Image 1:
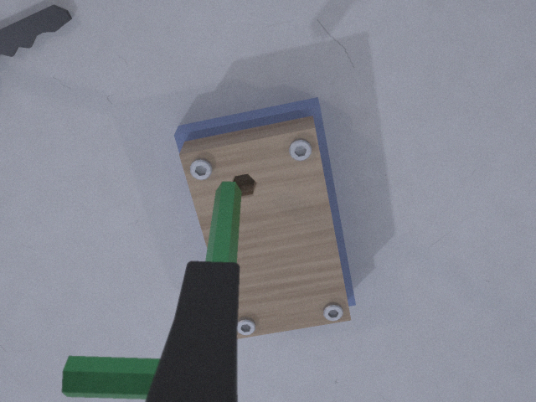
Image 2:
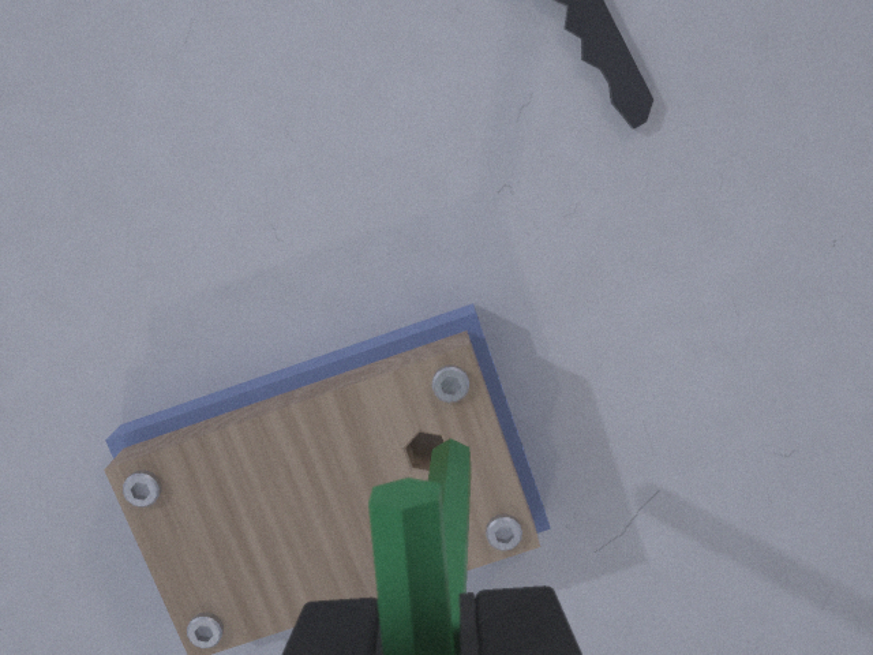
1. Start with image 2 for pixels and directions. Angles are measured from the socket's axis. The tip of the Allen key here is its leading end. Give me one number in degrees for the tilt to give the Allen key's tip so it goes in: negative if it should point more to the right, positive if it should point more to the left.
+4°
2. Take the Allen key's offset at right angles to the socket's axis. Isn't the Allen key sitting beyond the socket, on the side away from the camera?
No
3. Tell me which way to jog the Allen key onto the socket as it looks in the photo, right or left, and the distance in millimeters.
Left, 4.3 millimeters
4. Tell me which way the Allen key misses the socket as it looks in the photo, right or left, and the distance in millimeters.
Right, 4.3 millimeters
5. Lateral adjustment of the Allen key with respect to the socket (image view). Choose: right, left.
Left
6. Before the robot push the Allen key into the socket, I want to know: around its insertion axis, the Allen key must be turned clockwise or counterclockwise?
Counterclockwise
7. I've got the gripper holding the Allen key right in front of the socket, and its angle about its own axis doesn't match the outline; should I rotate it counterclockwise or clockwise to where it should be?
Rotate it 15° counterclockwise.
